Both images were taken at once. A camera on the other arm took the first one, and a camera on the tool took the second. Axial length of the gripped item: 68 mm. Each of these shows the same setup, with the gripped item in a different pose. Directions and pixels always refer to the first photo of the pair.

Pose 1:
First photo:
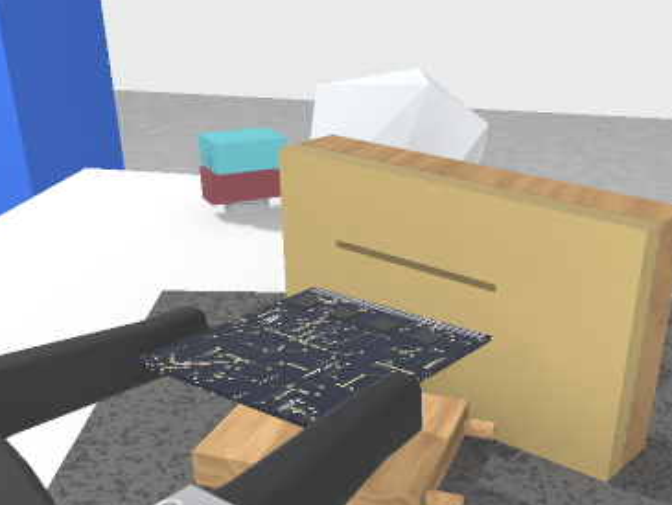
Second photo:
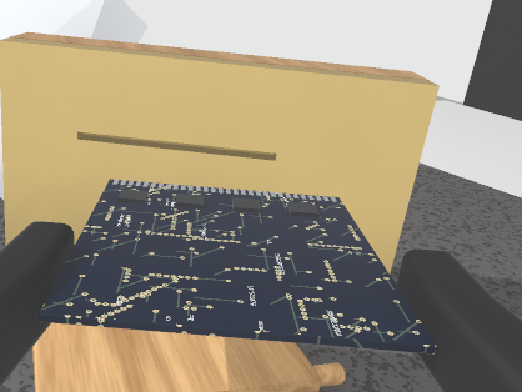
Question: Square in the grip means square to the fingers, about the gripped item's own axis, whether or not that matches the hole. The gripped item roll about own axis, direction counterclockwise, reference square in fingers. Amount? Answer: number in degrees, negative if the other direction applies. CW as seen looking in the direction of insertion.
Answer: -1.8
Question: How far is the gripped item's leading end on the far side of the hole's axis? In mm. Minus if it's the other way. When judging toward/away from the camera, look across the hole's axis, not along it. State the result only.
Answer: -11.3
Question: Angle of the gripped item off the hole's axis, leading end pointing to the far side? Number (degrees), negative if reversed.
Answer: 2.3
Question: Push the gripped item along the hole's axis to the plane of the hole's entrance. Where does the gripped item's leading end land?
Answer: (451, 286)

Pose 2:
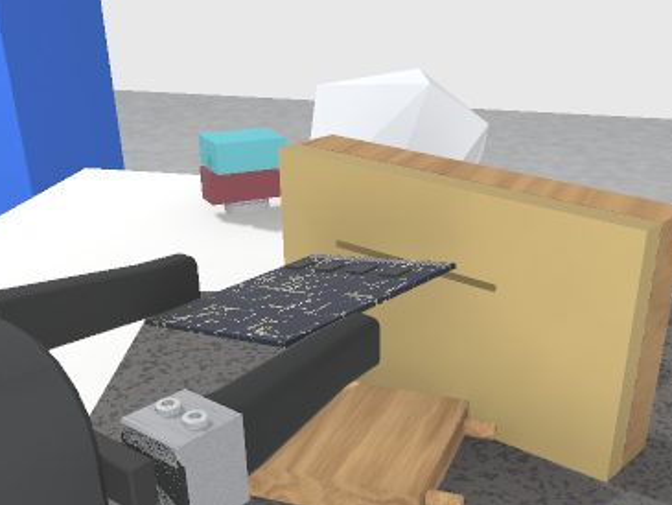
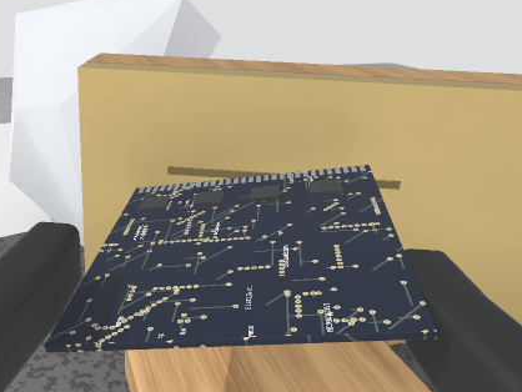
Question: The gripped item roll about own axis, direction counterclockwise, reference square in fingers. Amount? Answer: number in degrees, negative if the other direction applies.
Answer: 11.7
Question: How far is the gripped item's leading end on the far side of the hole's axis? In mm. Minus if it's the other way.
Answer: 8.0
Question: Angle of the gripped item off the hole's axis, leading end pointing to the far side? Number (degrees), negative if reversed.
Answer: -4.3
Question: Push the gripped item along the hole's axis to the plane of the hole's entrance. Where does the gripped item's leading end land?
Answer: (387, 257)

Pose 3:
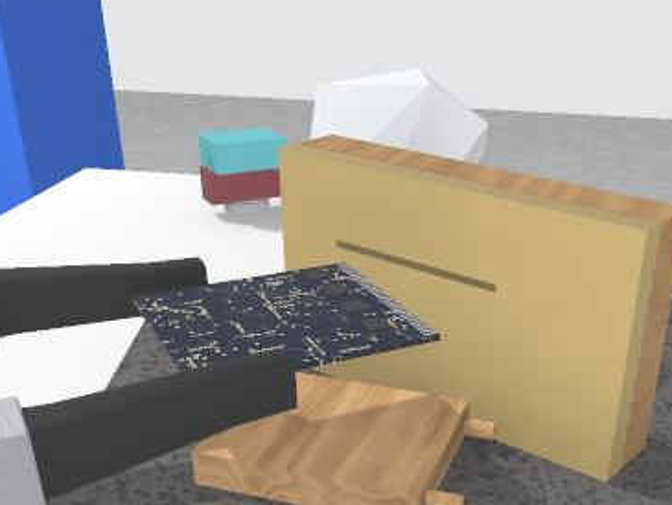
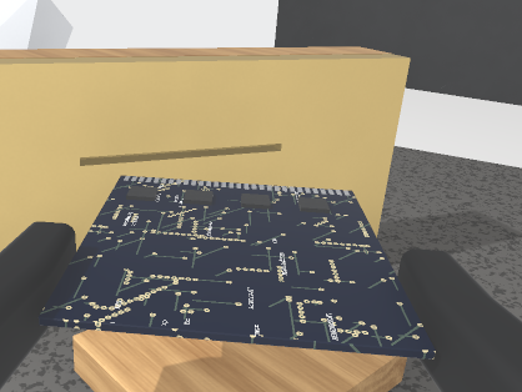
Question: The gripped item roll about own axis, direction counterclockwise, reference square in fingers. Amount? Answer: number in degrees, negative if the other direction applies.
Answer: 0.0
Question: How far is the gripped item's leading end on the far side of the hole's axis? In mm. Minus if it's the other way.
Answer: -4.0
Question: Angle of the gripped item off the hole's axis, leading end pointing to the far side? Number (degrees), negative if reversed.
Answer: -21.6
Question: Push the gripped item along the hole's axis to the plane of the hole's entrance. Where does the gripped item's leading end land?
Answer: (428, 279)
